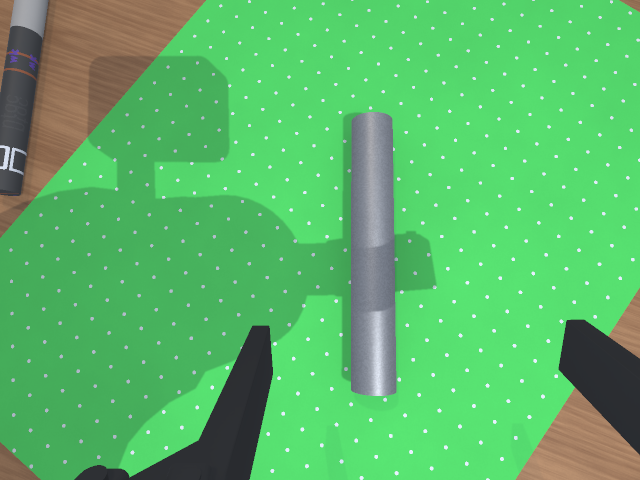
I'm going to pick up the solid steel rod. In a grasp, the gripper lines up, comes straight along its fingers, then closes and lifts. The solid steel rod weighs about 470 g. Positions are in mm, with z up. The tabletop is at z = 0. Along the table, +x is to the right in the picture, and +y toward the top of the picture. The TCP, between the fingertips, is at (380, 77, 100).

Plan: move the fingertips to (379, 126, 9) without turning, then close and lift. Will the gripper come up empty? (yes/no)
no
